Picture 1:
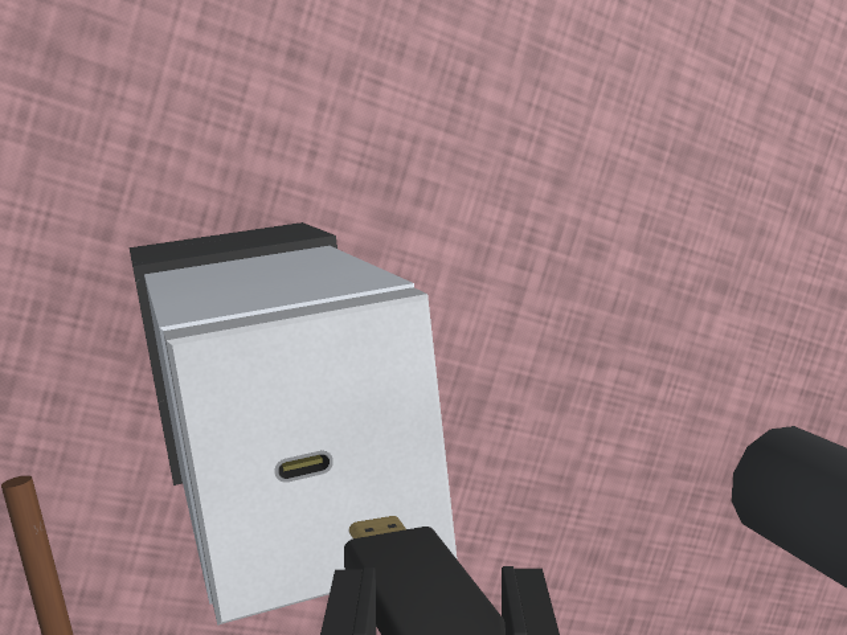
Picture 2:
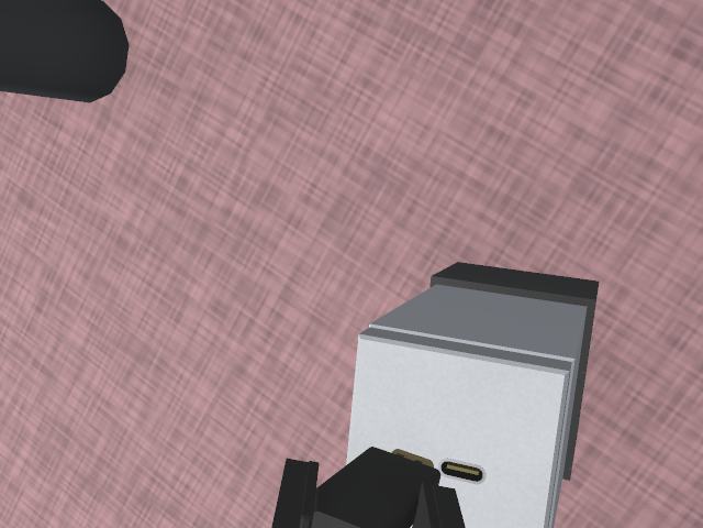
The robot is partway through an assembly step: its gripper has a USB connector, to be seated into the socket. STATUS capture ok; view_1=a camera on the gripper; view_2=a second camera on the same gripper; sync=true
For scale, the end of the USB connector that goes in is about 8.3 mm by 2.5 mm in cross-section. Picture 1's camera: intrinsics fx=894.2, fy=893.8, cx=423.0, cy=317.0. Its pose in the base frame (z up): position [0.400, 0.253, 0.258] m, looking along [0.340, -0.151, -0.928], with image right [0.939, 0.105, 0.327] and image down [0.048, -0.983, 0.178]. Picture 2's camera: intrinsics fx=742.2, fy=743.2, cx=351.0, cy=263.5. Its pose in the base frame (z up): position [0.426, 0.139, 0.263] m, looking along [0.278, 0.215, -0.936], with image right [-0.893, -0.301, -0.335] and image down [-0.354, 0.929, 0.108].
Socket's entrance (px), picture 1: (304, 466)
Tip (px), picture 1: (373, 525)
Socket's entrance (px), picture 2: (461, 471)
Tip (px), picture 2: (413, 460)
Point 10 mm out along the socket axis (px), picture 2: (451, 490)
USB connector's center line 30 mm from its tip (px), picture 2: (359, 512)
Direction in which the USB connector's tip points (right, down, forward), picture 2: [0.35, -0.02, 0.94]
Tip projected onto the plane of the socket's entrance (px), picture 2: (431, 434)
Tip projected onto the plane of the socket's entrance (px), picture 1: (350, 491)
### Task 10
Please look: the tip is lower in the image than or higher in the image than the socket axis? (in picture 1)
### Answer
Lower
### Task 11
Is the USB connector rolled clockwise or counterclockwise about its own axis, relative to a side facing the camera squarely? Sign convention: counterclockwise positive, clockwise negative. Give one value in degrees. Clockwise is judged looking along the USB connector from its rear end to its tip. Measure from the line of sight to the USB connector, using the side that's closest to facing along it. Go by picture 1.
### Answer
-30
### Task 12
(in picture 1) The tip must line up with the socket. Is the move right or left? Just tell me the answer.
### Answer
Left
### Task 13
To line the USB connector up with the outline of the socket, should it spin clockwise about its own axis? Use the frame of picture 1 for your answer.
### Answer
No
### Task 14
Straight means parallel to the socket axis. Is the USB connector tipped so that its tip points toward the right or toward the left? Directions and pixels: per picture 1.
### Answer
Its tip points toward the left.
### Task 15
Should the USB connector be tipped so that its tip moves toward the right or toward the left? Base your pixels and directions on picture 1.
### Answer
Its tip should move toward the right.
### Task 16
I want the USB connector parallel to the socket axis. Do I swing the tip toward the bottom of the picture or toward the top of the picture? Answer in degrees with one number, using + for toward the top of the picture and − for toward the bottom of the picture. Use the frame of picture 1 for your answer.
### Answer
-5
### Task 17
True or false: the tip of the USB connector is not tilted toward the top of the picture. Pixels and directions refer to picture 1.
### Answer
False
